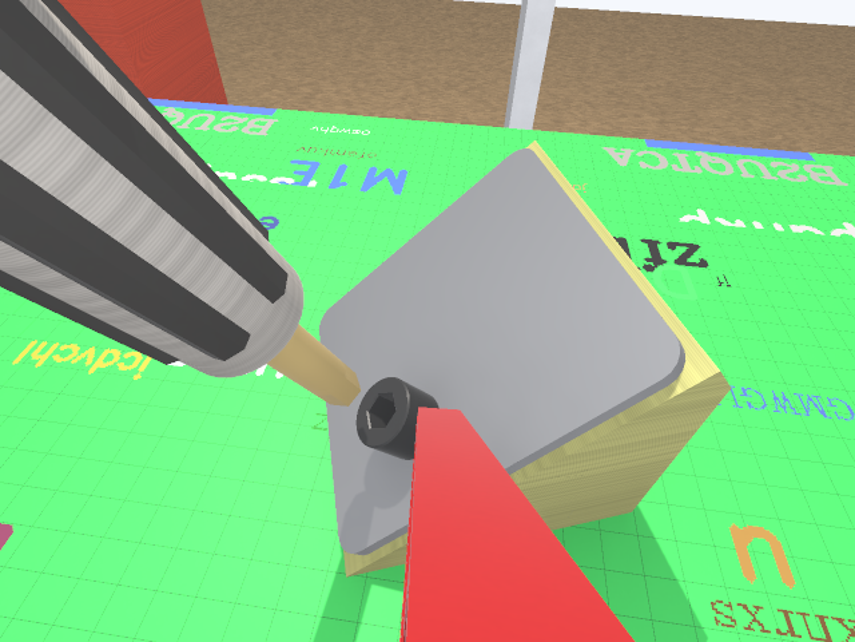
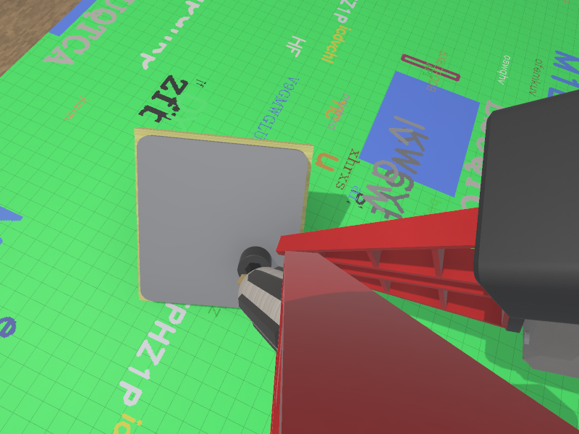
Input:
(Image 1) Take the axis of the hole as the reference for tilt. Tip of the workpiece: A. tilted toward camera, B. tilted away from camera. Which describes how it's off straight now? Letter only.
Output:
B
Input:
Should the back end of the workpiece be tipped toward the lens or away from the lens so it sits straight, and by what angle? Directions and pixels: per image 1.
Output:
Away from the lens, 25°
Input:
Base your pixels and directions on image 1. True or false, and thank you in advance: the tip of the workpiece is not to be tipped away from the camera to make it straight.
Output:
True
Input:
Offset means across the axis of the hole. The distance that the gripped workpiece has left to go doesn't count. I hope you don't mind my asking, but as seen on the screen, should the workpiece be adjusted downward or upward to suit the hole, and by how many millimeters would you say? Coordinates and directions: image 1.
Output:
Downward, 1 mm
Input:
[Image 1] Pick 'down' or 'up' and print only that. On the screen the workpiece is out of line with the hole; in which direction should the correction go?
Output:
down
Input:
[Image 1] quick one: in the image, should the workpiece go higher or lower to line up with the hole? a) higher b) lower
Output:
b
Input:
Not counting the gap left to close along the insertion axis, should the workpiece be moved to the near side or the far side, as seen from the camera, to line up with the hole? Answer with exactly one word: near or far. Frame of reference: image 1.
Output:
near
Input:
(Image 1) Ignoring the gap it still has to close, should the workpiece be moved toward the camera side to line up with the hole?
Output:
Yes
